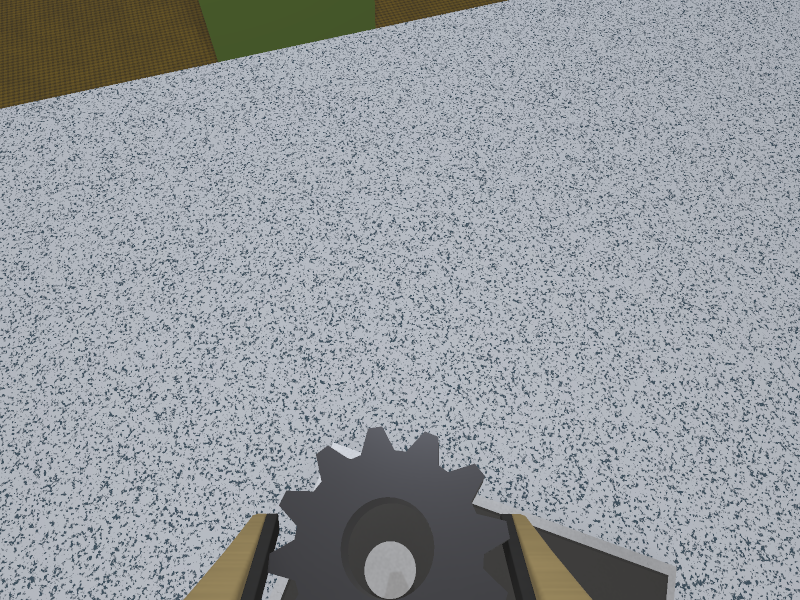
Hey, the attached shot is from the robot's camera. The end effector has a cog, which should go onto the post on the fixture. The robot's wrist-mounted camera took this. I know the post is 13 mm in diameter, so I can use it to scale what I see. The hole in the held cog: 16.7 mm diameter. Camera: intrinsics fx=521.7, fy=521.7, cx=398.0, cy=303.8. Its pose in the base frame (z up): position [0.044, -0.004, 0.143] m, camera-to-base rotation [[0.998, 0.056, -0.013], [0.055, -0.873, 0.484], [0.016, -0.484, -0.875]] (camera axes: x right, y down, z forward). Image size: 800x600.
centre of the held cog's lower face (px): [391, 549]
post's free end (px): [390, 569]
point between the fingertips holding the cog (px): [389, 521]
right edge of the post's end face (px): [415, 569]
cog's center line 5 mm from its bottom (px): [388, 547]
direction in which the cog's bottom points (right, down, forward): [0.09, 0.48, 0.87]
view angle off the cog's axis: 6.7 degrees
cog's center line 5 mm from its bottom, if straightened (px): [391, 547]
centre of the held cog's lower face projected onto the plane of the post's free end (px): [390, 560]
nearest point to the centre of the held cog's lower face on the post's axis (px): [390, 561]
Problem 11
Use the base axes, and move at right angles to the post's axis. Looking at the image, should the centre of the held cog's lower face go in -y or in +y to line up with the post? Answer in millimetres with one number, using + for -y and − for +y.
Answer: 2
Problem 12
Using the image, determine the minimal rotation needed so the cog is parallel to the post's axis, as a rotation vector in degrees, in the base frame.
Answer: [0, 6, 0]
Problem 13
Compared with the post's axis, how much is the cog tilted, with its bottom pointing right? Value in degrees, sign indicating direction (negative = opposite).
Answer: 5.8
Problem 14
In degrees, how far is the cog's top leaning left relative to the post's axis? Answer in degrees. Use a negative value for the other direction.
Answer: 5.8
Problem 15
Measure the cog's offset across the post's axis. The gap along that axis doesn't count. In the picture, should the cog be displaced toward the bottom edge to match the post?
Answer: Yes
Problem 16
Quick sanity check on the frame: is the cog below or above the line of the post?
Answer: Above
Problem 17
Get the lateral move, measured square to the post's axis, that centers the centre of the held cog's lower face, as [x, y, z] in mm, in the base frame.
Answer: [0.0, -2.0, 0.0]
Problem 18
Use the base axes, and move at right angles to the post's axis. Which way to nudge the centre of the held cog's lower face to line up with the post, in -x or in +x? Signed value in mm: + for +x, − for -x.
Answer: 0
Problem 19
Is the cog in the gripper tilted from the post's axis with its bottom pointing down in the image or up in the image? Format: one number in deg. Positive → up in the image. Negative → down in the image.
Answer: 0.1
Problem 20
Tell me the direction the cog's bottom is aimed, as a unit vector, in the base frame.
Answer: [0.10, 0.01, -0.99]
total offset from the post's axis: 2 mm
